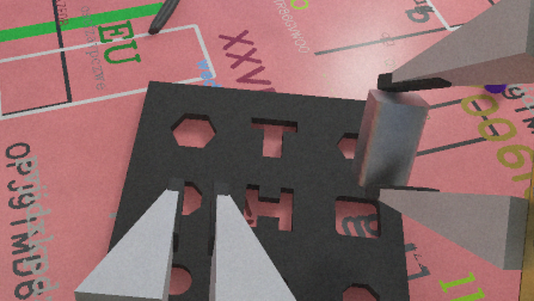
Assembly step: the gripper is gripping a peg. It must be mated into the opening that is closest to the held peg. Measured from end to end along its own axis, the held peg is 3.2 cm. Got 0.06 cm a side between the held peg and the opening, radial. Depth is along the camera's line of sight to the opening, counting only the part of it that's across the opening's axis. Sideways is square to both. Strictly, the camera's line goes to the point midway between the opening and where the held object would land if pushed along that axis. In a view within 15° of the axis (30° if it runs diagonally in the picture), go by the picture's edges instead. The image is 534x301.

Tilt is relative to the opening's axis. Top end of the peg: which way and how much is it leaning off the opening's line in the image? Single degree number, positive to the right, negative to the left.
-14°

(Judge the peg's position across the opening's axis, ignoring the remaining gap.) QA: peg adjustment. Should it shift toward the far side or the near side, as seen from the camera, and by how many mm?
Near side, 1.3 mm

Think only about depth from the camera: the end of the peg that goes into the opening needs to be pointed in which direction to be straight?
Away from the camera
